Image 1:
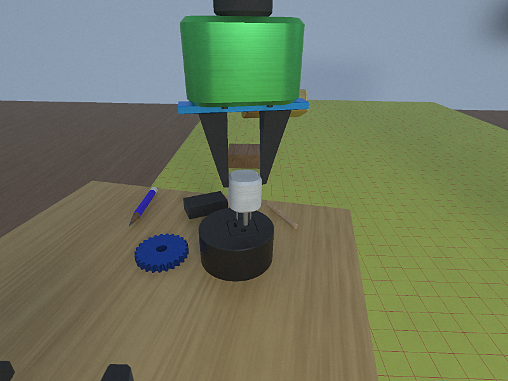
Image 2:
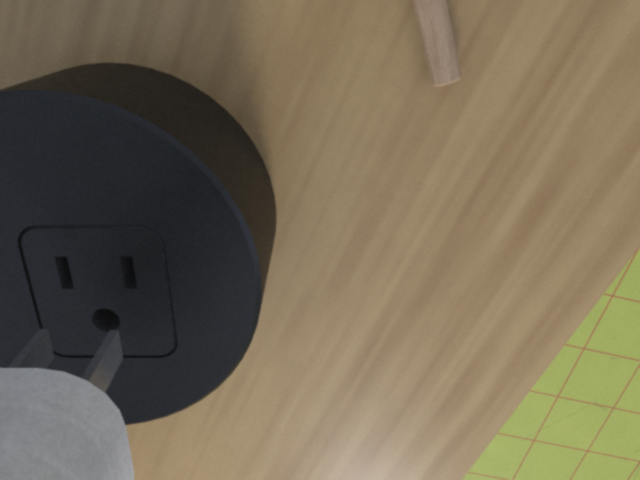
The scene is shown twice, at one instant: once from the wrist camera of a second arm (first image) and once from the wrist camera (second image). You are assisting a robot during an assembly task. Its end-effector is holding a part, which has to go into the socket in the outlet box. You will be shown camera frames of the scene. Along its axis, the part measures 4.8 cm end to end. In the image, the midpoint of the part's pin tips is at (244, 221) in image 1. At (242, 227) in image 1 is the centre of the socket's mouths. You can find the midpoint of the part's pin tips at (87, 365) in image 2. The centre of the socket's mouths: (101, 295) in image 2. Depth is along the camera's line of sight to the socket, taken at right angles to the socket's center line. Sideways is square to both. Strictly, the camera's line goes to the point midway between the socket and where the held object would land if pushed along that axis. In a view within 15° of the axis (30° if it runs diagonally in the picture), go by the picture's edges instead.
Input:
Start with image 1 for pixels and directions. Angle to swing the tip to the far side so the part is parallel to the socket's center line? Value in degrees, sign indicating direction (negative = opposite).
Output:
0
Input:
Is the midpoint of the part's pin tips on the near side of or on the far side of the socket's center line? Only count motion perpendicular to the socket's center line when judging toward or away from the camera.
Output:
Near side
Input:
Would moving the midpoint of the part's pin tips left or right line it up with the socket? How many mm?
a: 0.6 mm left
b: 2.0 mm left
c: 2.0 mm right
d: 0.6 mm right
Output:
b
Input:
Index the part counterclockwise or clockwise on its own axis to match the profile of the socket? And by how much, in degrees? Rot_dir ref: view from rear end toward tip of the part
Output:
Counterclockwise, 1°
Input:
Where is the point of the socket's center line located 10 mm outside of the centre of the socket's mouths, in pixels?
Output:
(242, 218)
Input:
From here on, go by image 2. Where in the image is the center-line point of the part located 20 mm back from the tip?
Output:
(36, 447)
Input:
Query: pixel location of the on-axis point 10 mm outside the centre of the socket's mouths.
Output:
(80, 323)
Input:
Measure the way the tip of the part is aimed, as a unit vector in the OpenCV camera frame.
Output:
[0.00, -0.42, 0.91]
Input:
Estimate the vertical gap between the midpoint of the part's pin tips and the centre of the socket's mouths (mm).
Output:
11.9 mm
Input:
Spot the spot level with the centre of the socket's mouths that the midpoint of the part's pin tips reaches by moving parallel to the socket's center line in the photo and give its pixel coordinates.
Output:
(110, 328)
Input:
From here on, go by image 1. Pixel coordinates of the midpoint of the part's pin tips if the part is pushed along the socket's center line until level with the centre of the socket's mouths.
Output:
(244, 231)
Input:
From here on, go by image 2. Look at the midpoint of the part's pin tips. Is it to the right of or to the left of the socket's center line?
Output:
Right
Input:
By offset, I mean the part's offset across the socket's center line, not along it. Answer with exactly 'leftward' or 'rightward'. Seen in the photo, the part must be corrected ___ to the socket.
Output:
leftward
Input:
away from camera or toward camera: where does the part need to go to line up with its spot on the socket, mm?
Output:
toward camera, 6.1 mm
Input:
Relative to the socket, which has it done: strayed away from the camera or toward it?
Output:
away
